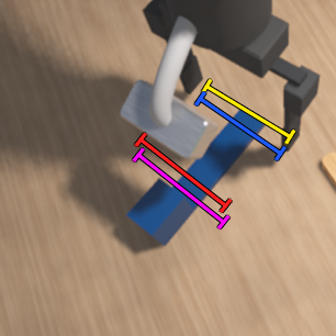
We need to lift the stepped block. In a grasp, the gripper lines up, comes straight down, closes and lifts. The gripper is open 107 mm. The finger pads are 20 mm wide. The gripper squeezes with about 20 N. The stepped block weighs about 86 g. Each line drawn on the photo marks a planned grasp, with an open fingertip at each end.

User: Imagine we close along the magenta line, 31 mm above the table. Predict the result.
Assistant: It's held firmly, and lifts cleanly.
